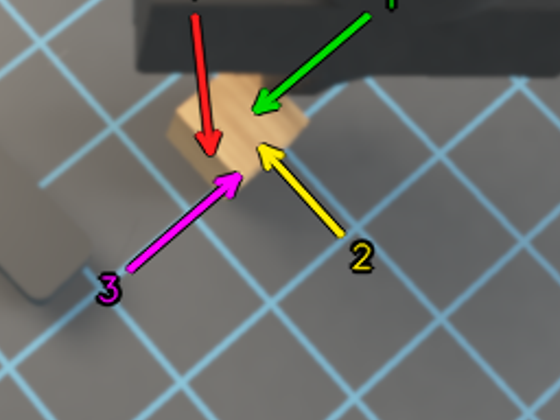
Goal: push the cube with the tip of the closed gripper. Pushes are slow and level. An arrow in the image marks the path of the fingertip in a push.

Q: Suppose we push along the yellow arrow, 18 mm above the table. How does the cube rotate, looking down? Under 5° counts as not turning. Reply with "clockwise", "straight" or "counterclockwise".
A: straight
